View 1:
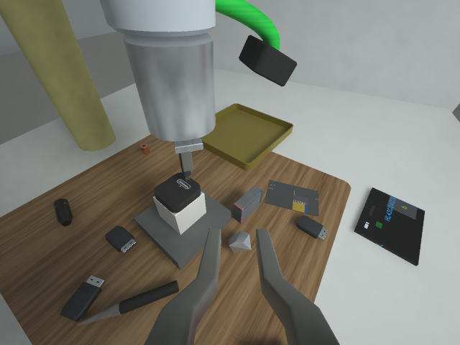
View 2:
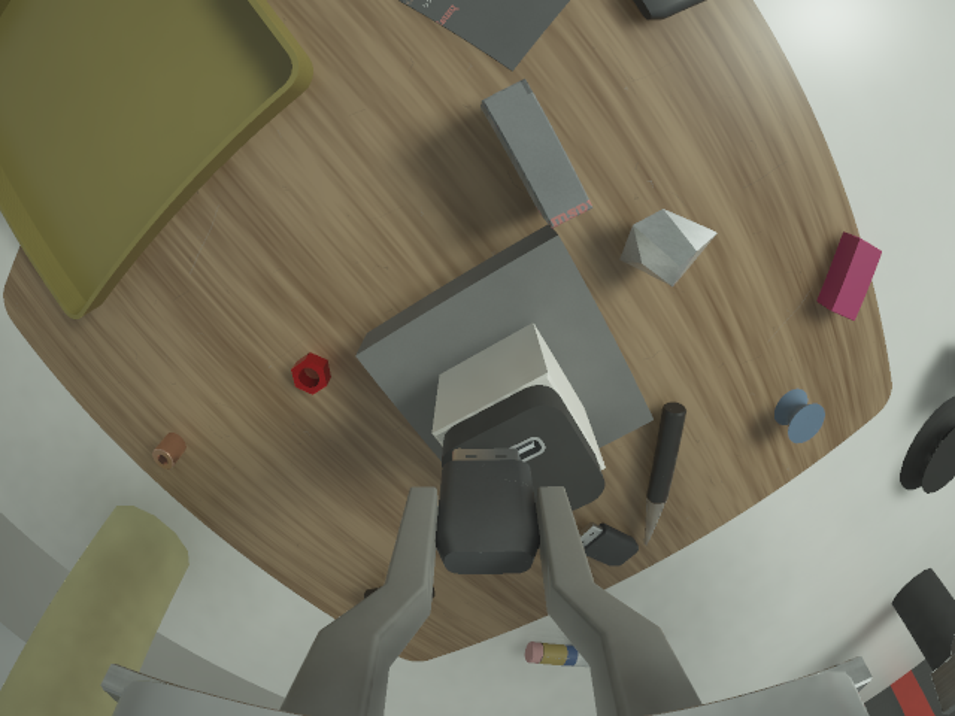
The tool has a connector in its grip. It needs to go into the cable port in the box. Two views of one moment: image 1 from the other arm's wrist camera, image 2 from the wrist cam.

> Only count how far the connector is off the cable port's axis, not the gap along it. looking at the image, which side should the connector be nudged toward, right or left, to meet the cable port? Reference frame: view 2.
right
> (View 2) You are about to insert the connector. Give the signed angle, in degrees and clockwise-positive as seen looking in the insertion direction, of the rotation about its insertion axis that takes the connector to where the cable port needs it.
-32°
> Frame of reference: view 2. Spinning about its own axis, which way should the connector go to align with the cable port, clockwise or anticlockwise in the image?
It should go anticlockwise.
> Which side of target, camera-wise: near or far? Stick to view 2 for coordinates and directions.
Near.
